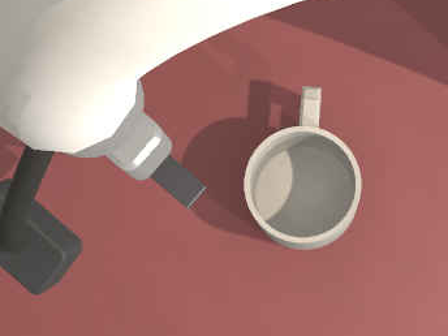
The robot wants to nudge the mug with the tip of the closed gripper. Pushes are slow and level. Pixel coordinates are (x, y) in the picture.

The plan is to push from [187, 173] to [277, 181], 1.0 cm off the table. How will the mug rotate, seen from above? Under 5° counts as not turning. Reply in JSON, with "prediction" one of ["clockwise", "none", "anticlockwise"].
{"prediction": "none"}

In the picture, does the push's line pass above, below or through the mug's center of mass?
Through it

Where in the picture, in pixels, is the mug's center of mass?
[304, 182]

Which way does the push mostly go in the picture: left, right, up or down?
right
